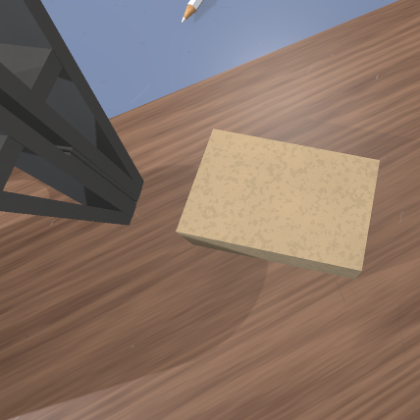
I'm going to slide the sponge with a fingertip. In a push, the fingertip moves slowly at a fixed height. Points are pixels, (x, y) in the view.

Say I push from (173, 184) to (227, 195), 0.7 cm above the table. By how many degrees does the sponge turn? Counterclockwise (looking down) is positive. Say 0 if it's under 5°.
0
